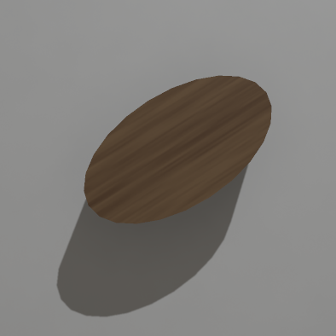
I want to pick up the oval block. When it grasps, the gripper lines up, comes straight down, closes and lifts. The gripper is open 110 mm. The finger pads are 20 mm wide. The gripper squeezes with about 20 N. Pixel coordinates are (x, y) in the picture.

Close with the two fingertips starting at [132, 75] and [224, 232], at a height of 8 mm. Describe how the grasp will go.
It's held firmly, and lifts cleanly.
